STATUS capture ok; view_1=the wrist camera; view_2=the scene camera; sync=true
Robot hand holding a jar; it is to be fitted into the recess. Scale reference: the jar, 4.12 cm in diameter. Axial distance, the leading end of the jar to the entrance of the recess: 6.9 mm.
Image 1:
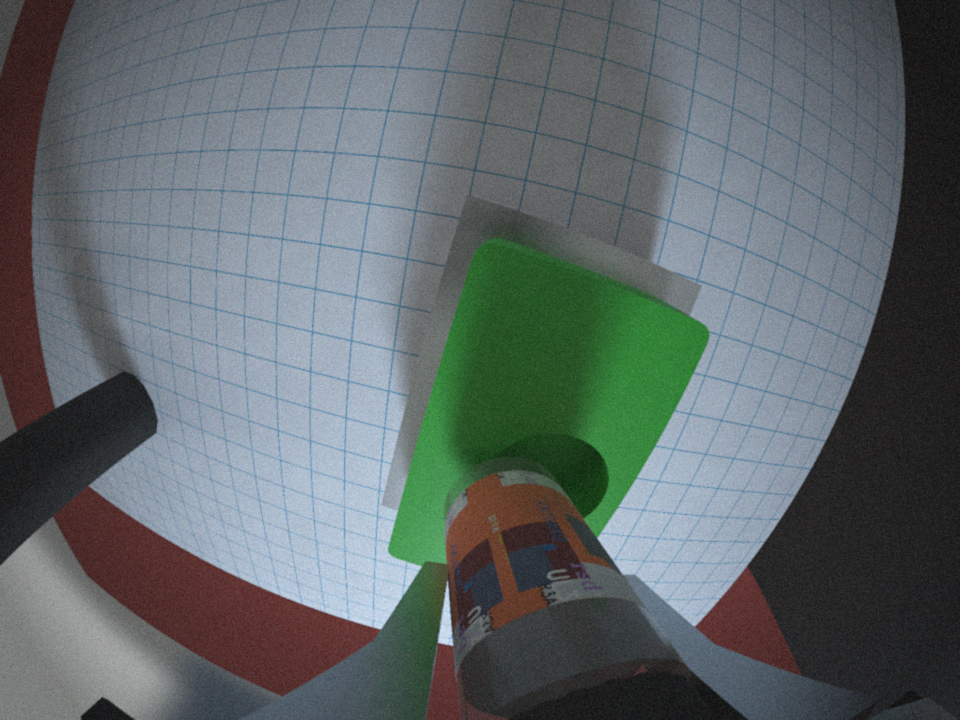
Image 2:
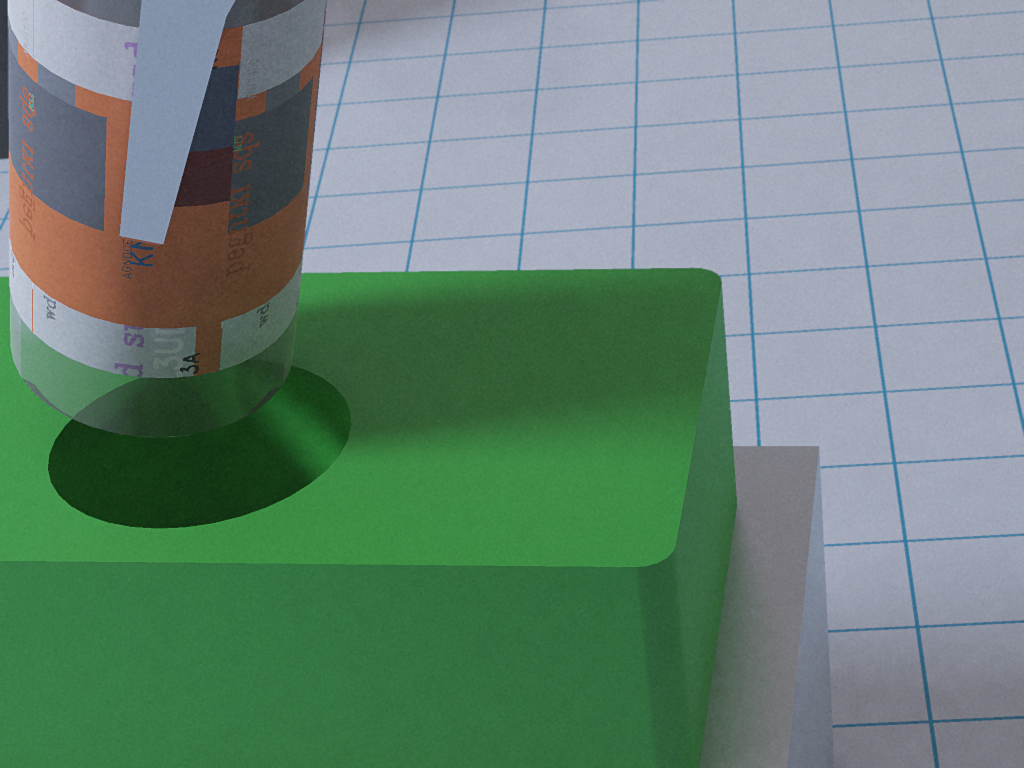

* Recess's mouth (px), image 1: (547, 486)
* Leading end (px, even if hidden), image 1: (503, 508)
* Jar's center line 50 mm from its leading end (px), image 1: (538, 607)
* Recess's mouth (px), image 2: (199, 439)
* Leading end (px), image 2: (152, 352)
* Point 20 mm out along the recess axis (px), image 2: (175, 320)
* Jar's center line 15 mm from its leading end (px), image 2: (156, 273)
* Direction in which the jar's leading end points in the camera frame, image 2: [-0.13, 0.75, 0.65]
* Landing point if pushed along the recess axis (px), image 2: (161, 391)
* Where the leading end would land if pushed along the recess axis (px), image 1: (504, 496)

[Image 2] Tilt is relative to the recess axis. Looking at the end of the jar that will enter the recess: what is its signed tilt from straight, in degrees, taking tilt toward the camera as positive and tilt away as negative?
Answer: -12.1°

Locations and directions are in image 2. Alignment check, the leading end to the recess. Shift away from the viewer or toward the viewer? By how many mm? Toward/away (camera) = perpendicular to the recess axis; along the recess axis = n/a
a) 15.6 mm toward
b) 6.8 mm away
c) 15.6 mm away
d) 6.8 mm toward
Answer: a

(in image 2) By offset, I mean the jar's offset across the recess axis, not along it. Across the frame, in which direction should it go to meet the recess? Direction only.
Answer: right

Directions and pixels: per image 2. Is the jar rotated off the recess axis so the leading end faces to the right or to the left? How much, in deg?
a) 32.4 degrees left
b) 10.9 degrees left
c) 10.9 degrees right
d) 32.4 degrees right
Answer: b

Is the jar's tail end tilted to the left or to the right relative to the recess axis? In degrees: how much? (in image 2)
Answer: Right, 10.9 degrees
